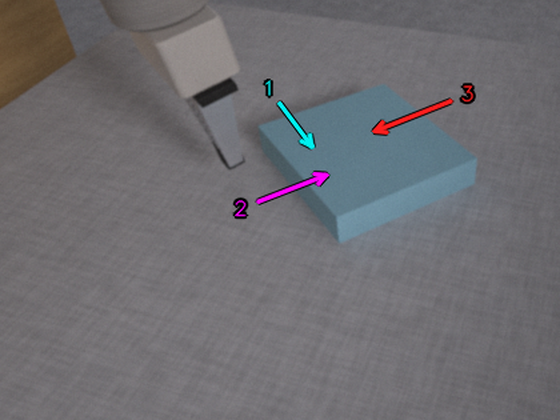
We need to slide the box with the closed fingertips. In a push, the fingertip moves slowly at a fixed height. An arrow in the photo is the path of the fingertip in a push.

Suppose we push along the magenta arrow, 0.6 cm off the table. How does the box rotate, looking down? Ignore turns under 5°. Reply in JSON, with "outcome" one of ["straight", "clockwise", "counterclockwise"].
{"outcome": "straight"}

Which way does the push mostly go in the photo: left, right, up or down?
right
